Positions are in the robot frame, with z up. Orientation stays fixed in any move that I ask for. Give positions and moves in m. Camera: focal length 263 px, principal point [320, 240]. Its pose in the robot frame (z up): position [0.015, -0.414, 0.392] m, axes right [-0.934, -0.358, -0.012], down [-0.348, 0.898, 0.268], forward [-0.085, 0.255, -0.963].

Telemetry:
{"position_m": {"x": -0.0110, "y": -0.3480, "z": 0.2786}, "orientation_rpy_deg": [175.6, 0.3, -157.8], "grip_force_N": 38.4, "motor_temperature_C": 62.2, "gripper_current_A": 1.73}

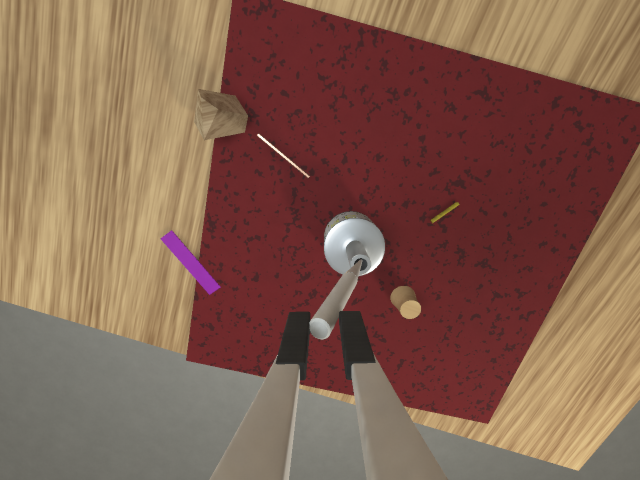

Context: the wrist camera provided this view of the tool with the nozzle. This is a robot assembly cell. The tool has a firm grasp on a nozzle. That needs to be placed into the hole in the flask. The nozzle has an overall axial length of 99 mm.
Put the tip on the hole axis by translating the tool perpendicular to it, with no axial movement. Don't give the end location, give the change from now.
{"x": -0.0018, "y": 0.0039, "z": 0.0000}
